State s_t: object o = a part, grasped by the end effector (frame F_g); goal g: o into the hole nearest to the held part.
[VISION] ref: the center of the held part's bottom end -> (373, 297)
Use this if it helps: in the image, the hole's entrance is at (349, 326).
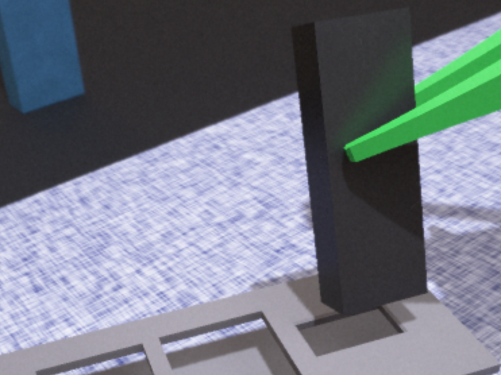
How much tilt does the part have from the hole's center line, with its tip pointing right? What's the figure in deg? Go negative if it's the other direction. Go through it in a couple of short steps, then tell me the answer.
Tip at (373, 297)
50 mm back along its center line: (362, 169)
If it were straight, that would be at (385, 184)
The difference has a component of 24.8 px left
At about 2.93 px/mm, that's 24.8 / 2.93 = 8.5 mm
Its tail end leans asin(8.5 / 50) = 10° that way, so its tip points right
=> 10

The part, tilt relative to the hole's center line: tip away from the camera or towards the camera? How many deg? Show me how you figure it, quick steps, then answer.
If it were straight, the part would be seen about 51° from end-on
It's seen about 70° from end-on
Its tail end leans 70 - 51 = 19° away from the camera, so its tip points towards the camera
=> 19° towards

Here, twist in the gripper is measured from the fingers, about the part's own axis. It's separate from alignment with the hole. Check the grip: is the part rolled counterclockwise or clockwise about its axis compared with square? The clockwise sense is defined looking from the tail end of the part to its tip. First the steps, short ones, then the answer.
Across its tip, its midline runs from (332, 308) to (413, 287)
Square in the fingers, that would run from (326, 303) to (421, 291)
So it's rolled about 21° counterclockwise
=> Counterclockwise

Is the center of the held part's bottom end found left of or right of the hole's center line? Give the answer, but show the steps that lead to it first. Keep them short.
Tip at (373, 297), hole at (349, 326)
Gap along the axis ≈ 12.5 mm
Pushed straight in, it lands at (371, 322)
Its miss has a component of 21.3 px right
Scale that way ≈ 2.62 px/mm
Offset = 21.3 / 2.62 = 8.1 mm
=> Right

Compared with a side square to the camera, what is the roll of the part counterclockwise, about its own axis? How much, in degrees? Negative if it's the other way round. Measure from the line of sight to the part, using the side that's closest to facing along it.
29

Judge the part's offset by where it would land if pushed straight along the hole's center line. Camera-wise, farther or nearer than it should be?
Farther

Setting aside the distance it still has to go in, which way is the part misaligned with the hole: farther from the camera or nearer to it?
Farther
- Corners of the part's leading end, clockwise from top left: (321, 302), (400, 281), (427, 292), (343, 315)
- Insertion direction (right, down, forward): [0.07, 0.80, 0.60]
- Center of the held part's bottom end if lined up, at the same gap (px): (351, 302)
